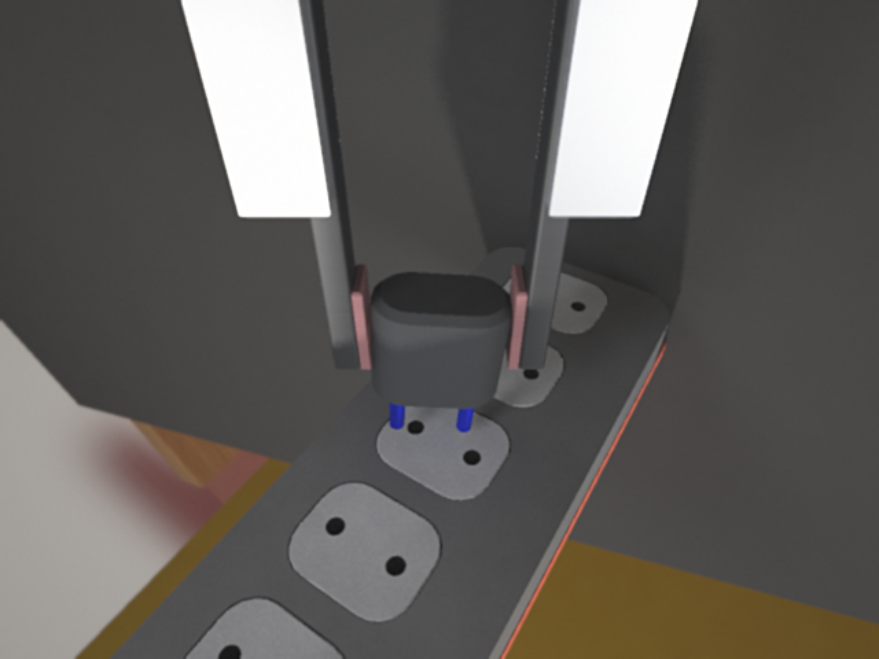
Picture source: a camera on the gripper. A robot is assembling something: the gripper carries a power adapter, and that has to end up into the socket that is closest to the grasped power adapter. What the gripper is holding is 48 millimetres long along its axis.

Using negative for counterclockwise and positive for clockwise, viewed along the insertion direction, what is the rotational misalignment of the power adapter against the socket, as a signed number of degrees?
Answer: -33°
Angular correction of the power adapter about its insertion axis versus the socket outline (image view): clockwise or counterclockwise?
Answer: clockwise
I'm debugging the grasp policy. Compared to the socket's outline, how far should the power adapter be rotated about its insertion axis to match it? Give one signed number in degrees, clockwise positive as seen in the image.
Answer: 33°
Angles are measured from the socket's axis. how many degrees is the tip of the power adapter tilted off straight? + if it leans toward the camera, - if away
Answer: +3°
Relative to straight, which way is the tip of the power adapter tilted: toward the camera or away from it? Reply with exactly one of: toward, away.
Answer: toward
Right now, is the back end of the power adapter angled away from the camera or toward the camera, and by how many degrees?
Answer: Away from the camera, 3 degrees
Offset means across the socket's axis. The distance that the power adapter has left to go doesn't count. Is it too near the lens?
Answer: No
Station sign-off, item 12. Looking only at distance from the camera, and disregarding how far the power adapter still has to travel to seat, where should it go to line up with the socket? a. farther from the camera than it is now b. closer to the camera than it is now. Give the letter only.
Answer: b
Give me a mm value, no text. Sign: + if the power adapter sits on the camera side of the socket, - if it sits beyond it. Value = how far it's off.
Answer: -3.6
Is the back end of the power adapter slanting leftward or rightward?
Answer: It slants rightward.
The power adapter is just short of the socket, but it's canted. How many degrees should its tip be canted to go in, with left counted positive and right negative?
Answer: -5°
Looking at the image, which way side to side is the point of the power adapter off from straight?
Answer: Left
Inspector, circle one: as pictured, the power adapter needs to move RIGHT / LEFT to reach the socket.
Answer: Right
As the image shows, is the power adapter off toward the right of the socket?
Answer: No
